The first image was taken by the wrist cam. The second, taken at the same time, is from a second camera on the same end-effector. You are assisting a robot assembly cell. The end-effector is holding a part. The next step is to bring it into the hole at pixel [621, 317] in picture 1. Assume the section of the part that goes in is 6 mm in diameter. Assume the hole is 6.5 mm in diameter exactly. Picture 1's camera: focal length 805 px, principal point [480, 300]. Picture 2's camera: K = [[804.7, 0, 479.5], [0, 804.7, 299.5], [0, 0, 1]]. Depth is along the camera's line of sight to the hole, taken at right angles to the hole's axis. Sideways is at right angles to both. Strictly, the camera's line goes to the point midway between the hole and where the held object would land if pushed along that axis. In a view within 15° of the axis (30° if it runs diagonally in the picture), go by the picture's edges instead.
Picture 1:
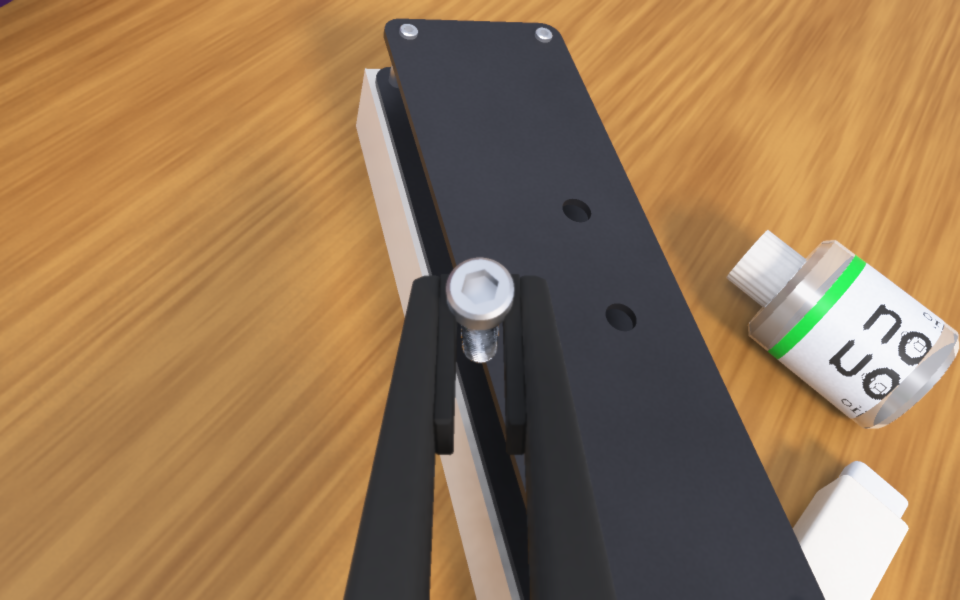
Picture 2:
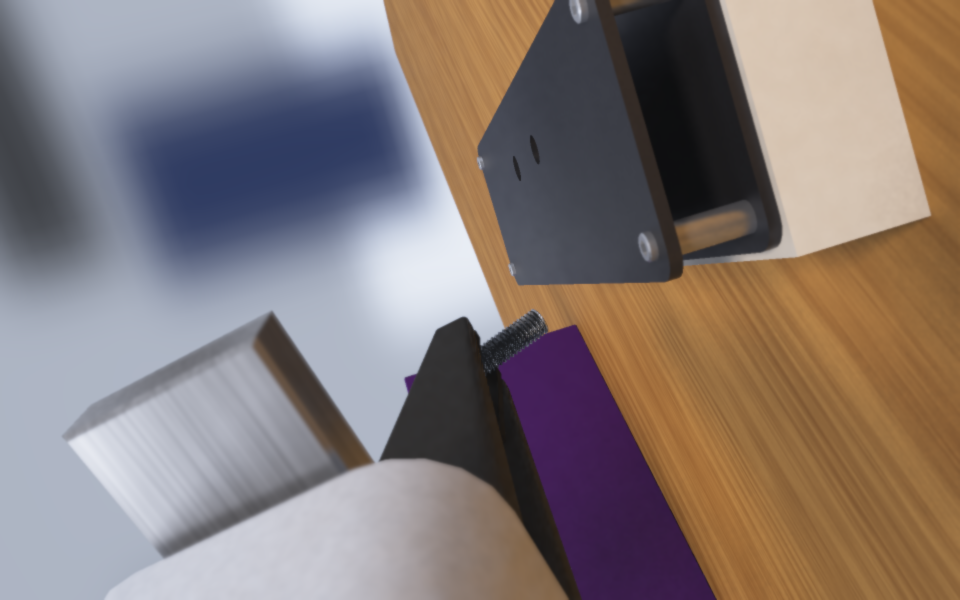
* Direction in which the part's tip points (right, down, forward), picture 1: [0.00, 0.37, 0.93]
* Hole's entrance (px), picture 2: [534, 149]
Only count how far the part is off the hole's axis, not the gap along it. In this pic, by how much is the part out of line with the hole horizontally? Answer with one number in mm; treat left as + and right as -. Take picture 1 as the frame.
+19.0 mm
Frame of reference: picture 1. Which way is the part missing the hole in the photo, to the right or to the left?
It's missing it to the left.
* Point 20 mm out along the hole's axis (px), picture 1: [663, 256]
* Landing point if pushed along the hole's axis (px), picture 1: [465, 377]
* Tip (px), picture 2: [540, 320]
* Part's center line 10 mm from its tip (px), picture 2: [501, 347]
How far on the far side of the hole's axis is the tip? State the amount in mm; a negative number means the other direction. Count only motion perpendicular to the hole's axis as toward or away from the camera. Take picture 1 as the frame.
-30.4
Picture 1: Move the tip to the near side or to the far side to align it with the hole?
Far side
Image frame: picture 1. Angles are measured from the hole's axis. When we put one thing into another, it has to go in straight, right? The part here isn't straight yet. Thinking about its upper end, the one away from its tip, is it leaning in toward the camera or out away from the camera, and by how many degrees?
In toward the camera, 18 degrees.
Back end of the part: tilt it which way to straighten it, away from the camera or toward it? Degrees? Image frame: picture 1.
Away from the camera, 18°
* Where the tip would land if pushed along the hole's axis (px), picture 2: [589, 305]
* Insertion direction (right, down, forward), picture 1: [-0.24, 0.55, 0.80]
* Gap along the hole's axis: 10.7 mm
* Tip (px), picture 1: [480, 346]
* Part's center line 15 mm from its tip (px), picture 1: [480, 314]
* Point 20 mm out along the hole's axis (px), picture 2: [446, 175]
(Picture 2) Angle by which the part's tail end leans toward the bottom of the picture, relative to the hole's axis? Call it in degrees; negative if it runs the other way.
16
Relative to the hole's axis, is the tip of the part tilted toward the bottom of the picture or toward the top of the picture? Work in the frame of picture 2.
Up
